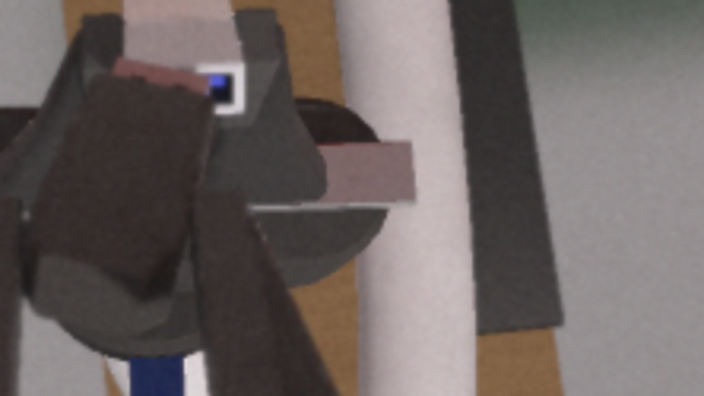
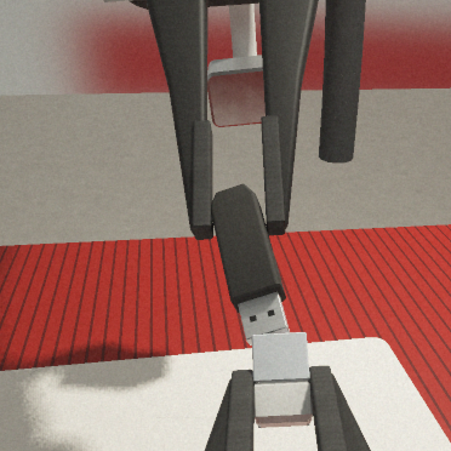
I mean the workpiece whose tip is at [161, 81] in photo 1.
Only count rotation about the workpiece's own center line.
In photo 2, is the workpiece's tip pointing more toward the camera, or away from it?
Toward

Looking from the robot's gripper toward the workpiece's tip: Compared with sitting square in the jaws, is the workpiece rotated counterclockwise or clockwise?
Clockwise
